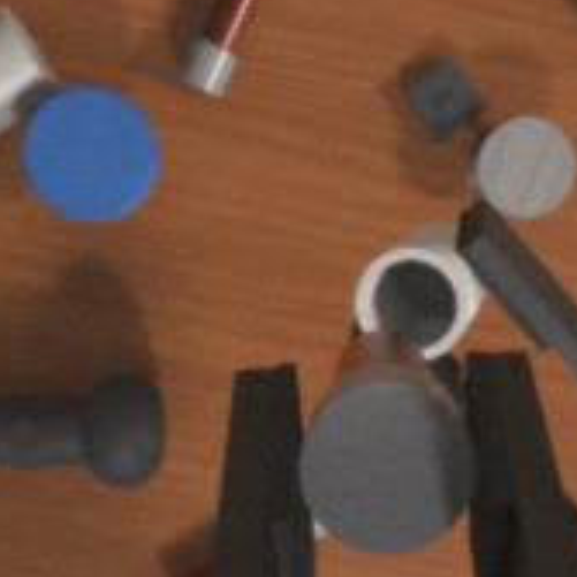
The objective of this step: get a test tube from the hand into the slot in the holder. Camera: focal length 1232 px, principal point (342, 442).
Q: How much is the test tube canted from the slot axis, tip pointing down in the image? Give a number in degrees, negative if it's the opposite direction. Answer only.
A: 5.7

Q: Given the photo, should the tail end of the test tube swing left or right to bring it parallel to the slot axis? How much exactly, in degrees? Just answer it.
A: 10.8° left

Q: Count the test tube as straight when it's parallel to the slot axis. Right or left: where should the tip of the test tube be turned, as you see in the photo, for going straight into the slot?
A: right

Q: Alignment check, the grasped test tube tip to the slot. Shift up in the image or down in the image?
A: Up
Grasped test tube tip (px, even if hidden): (381, 375)
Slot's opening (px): (411, 305)
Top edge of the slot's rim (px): (412, 259)
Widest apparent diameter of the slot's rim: 92 px
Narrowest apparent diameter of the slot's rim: 90 px
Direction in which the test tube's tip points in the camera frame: [0.02, -0.18, 0.98]

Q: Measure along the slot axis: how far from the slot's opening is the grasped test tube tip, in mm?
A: Unclear when looking along the axis: roughly 18 to 39 mm. A side view would help.
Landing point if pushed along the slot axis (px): (412, 337)
